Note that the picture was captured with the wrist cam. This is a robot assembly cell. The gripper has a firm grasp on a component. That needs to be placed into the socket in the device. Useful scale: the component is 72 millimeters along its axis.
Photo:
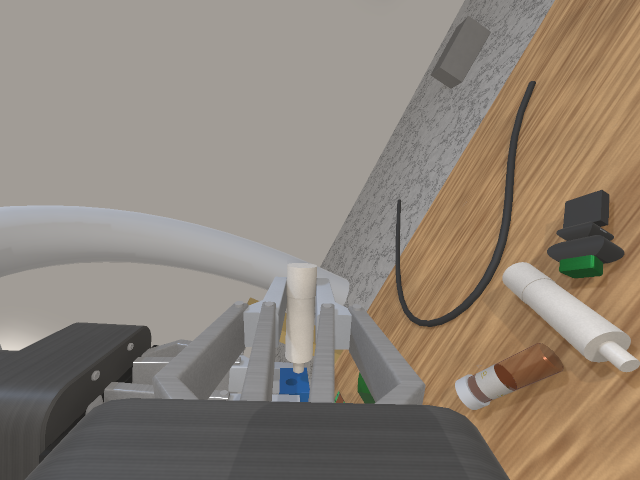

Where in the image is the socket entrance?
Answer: [291, 382]
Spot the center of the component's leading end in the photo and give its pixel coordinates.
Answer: [298, 370]
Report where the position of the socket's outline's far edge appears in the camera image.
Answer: [291, 378]
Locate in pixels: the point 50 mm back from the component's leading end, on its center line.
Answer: [301, 298]
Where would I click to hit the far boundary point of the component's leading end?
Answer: [298, 367]
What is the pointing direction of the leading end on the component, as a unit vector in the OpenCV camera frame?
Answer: [-0.04, 0.99, 0.11]
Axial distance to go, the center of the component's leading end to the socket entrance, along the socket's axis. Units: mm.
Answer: 6 mm
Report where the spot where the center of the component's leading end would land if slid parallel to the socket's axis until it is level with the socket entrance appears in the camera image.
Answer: [298, 378]
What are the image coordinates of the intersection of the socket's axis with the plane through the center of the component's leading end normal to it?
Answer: [291, 373]
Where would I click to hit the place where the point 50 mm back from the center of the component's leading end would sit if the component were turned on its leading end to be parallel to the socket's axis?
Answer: [301, 298]
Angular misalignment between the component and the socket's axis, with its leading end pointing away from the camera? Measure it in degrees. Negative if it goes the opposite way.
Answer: 0
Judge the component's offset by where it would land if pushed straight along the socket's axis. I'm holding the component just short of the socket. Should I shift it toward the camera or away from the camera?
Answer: I should shift it toward the camera.
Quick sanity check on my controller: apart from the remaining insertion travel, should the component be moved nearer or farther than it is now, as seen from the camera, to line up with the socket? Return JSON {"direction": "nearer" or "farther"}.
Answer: {"direction": "nearer"}
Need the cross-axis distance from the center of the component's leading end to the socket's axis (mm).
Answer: 6 mm
